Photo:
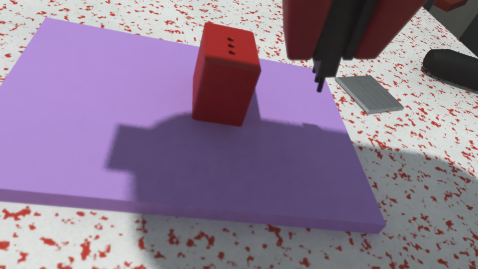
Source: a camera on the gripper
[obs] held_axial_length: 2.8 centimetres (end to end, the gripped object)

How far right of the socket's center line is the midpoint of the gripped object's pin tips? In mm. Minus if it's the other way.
+24.7
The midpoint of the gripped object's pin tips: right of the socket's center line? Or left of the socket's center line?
Right
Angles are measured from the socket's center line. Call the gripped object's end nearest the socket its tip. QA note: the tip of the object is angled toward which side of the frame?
Right
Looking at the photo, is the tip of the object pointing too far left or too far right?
It's pointing too far right.
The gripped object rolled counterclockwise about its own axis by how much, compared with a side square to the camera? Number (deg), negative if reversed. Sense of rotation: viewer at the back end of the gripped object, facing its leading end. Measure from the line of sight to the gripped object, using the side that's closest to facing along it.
+19.7
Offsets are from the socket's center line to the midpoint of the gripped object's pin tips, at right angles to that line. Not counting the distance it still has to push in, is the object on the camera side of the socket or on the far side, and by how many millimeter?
On the camera side, 3.7 mm.
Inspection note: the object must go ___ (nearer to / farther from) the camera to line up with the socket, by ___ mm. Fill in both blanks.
Farther from, 3.7 mm
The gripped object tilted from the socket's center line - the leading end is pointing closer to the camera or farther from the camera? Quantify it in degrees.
Farther, 13.9°
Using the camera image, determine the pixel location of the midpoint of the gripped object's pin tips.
(316, 81)
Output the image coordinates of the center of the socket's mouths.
(231, 45)
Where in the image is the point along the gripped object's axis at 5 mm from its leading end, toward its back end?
(320, 66)
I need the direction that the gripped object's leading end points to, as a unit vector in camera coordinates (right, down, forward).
[-0.02, 0.60, 0.80]
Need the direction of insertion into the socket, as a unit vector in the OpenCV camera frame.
[-0.25, 0.72, 0.65]
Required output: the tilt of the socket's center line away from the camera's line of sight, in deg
61.9°
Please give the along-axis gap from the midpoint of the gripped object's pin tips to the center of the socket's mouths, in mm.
0.9 mm
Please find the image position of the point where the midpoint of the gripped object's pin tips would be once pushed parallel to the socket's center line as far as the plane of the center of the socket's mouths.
(315, 83)
